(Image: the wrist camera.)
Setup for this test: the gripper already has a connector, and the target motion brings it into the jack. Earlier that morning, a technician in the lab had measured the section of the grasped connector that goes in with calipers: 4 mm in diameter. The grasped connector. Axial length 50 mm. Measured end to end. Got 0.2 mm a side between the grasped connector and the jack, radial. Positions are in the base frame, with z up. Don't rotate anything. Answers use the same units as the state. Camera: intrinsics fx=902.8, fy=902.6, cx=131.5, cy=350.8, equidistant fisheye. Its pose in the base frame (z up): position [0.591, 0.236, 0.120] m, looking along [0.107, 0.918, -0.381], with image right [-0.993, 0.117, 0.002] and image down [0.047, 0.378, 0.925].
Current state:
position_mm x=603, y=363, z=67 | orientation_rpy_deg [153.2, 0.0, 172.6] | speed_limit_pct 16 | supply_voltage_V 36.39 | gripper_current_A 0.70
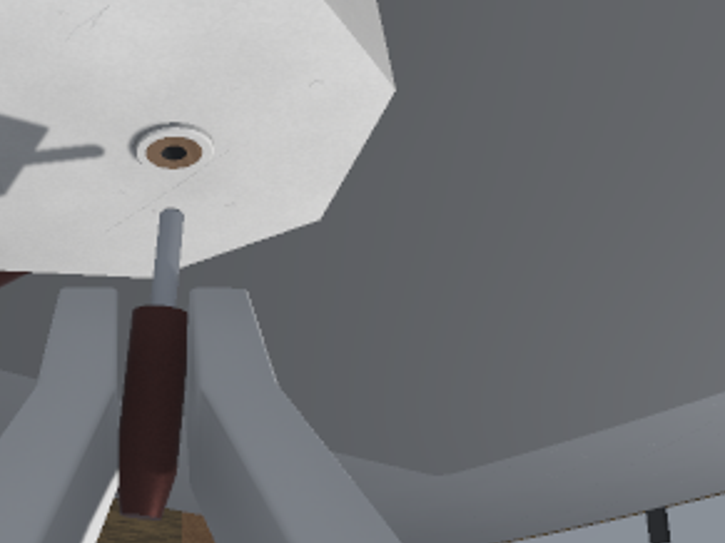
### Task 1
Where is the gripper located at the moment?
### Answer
x=603, y=363, z=67

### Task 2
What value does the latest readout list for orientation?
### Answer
[153.2, 0.0, 172.6]

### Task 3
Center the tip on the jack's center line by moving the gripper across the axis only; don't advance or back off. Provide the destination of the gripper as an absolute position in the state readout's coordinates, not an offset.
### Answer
x=602, y=363, z=67
